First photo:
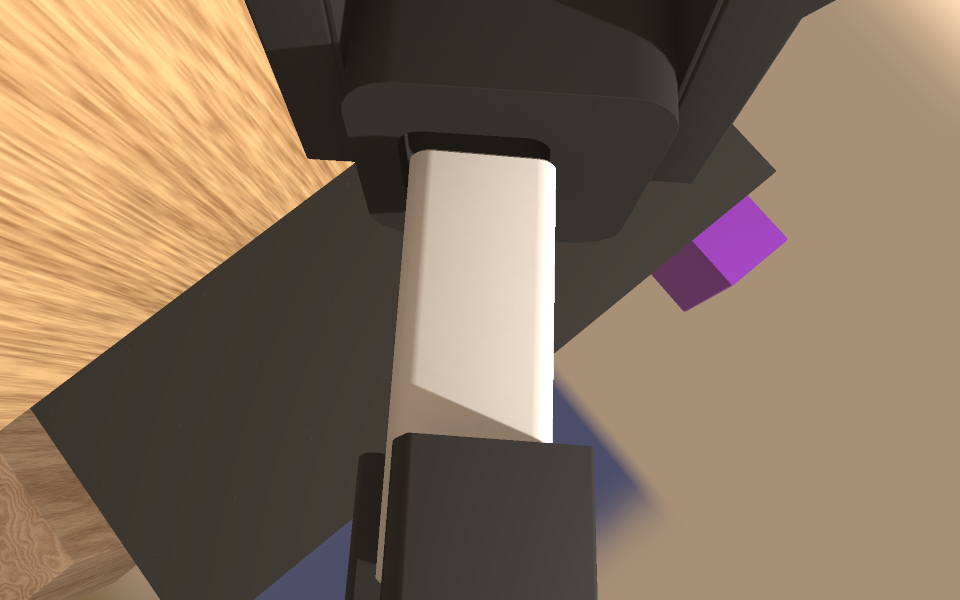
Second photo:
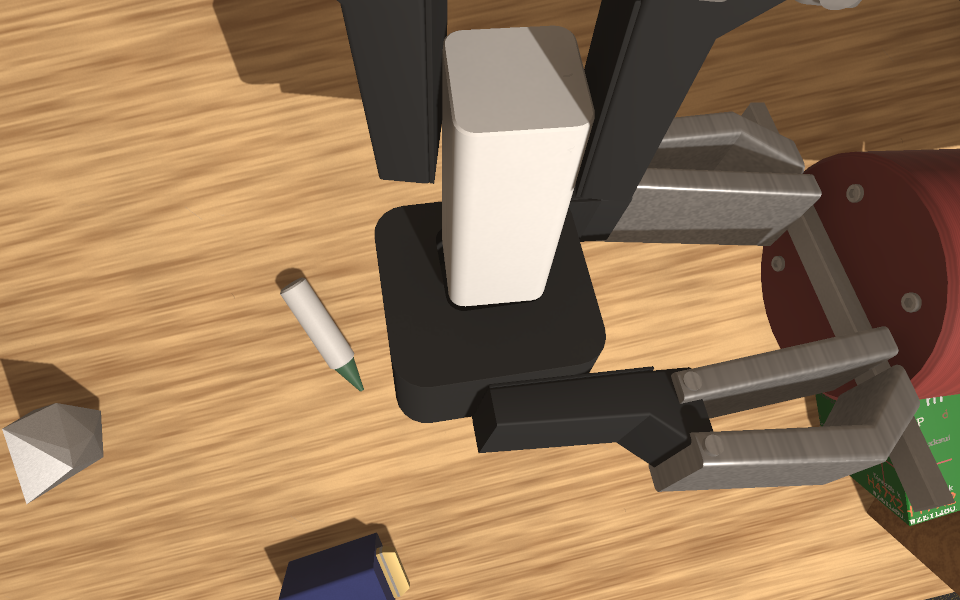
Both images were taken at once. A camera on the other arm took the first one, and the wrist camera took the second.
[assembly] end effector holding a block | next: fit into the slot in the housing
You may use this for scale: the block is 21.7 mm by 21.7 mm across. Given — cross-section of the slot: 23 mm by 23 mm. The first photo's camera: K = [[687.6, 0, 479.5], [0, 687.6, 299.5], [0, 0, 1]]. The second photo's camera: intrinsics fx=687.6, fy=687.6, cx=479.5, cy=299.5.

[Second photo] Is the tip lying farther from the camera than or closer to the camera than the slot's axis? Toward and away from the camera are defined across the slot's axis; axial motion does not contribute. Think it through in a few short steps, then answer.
The second photo: tip at (492, 261), slot at (489, 262)
The first photo: tip at (479, 186), slot at (472, 173)
Let g be the gap along the axis, d the offset away from the second photo's camera, and s the offset to the right in the second photo
s ≈ 0.6 mm
In the second photo it looks 0.3 mm out along the axis: 0.51 g + 0.86 d = 0.3
In the first photo it looks 1.9 mm out along the axis: 0.88 g - 0.15 d - 0.45 s = 1.9
Solving: g = 2.3 mm, d = -1.0 mm
=> Closer
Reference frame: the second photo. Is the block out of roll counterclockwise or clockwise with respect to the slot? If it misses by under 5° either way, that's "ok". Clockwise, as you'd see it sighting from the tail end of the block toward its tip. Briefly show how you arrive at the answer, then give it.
Across its tip, its midline runs from (446, 265) to (536, 257)
Matched to the slot, that would run from (447, 267) to (536, 255)
So it's rolled about 3° clockwise
=> ok
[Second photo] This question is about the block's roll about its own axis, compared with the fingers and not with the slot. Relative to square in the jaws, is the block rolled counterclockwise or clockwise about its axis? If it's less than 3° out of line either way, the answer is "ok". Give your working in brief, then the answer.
Across its tip, its midline runs from (446, 265) to (536, 257)
Square in the fingers, that would run from (446, 257) to (537, 265)
So it's rolled about 11° counterclockwise
=> Counterclockwise
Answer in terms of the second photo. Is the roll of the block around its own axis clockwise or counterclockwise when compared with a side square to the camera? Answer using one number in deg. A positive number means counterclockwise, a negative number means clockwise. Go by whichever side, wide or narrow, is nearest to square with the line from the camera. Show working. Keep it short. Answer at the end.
Across its tip, its midline runs from (446, 265) to (536, 257)
Square to the camera, that would run from (447, 255) to (537, 267)
So it's rolled about 14° counterclockwise
=> 14
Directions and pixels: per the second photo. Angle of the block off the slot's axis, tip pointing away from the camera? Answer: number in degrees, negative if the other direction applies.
1
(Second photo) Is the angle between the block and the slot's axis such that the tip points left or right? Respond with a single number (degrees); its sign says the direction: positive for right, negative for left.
1
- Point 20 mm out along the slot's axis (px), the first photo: (465, 291)
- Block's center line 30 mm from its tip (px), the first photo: (469, 372)
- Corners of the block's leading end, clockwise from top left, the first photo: (412, 147), (556, 159), (533, 217), (413, 208)
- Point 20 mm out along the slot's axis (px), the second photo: (497, 214)
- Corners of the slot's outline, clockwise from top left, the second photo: (433, 227), (527, 216), (548, 299), (448, 313)
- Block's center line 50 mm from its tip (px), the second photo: (512, 112)
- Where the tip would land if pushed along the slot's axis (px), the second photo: (491, 266)
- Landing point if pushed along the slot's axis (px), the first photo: (479, 173)
